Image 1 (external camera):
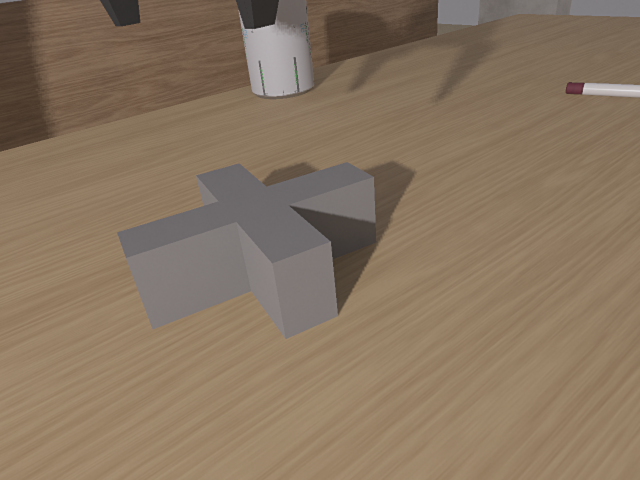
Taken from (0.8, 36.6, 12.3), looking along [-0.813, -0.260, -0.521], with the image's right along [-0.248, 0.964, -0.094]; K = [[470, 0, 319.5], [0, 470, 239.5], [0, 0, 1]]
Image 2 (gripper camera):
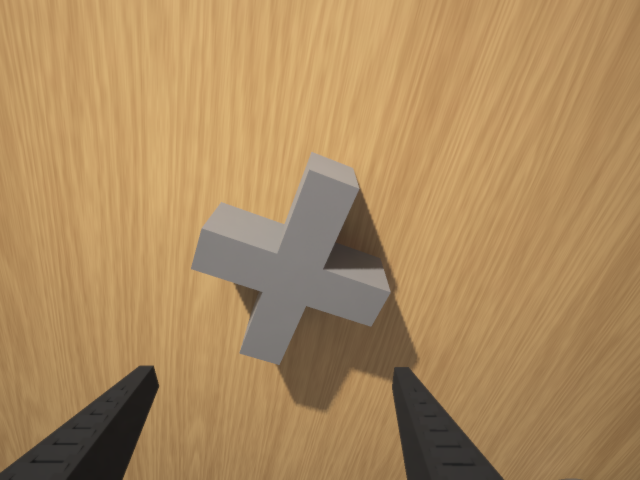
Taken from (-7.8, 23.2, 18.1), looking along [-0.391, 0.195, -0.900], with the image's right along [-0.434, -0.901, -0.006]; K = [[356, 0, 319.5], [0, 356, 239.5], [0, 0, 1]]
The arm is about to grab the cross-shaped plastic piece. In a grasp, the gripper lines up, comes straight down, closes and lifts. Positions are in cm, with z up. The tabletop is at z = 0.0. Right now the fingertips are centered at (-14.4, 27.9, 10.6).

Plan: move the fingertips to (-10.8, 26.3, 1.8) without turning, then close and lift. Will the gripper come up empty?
No.

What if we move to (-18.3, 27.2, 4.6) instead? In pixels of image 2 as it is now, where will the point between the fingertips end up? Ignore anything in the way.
(343, 328)

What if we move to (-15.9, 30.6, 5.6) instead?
(251, 329)
